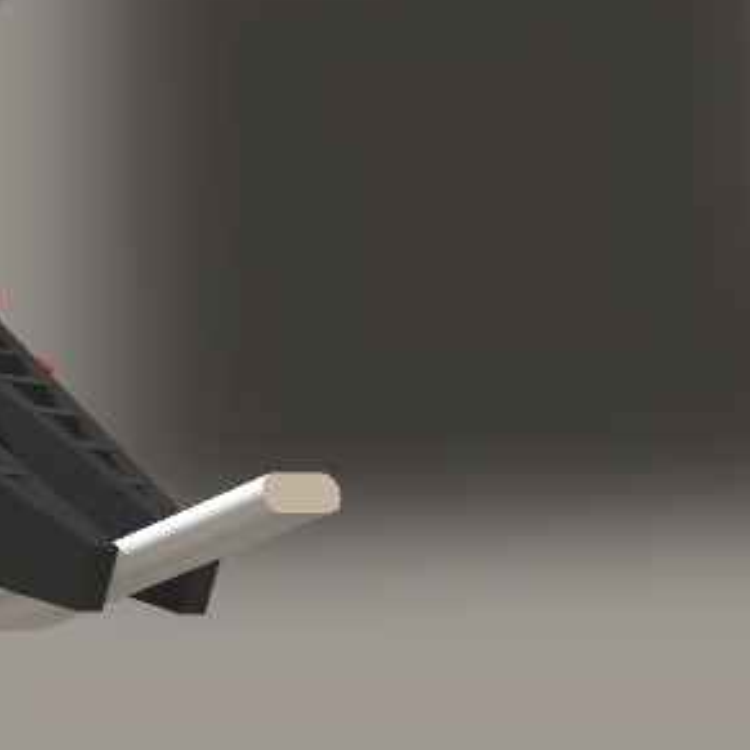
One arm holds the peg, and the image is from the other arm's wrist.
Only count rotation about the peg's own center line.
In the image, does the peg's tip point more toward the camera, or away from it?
toward
